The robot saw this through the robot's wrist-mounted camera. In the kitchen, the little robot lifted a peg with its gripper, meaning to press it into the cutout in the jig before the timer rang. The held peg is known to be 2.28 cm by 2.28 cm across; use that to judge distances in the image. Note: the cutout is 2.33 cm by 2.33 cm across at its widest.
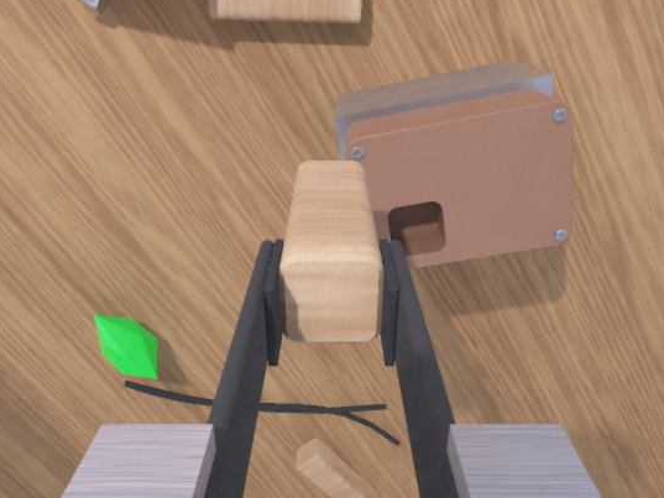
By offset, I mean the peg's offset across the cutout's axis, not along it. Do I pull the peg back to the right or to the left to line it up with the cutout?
right
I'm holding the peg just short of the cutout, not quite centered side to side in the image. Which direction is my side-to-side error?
Leftward.
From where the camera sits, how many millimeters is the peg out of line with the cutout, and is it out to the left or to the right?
31 mm, to the left
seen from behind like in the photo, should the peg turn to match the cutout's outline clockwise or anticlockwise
anticlockwise
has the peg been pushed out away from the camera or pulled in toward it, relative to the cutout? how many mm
pulled in toward the camera, 34 mm
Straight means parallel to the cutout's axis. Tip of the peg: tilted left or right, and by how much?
Left by 2°
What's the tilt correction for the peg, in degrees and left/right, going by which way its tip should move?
2° right
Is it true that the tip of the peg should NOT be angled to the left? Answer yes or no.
yes
